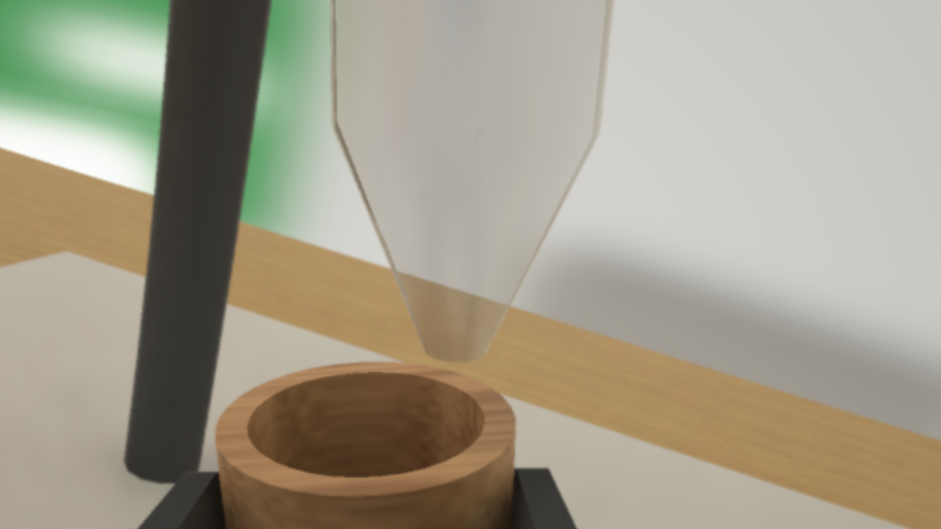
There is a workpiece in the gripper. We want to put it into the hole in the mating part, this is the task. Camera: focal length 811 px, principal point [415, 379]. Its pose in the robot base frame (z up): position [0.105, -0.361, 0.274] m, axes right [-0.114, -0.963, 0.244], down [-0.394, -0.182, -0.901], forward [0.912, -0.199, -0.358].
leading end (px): [455, 351]
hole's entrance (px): [366, 417]
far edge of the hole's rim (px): [371, 372]
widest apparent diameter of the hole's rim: 237 px
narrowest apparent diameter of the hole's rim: 105 px
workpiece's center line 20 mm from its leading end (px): [462, 178]
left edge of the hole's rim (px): [249, 419]
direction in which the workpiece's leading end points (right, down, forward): [-0.02, 0.92, 0.38]
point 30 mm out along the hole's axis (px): [357, 172]
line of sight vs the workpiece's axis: 70°
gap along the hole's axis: 9.6 mm
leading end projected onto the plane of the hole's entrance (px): [454, 424]
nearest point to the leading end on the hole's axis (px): [364, 346]
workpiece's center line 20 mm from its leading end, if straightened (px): [456, 178]
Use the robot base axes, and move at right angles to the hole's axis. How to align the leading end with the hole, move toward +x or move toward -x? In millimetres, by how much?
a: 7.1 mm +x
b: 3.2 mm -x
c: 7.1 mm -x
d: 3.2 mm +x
d
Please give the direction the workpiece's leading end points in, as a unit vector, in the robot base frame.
[-0.01, -0.22, -0.98]
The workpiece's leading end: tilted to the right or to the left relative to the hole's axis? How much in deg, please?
2° left
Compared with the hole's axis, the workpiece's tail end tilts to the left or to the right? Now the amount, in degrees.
2° right
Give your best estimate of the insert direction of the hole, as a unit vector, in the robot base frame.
[0.00, -0.26, -0.97]
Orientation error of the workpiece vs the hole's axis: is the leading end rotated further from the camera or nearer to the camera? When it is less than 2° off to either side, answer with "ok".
ok
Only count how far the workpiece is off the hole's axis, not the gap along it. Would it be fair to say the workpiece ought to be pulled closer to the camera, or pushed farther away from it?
pushed
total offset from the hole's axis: 11.0 mm
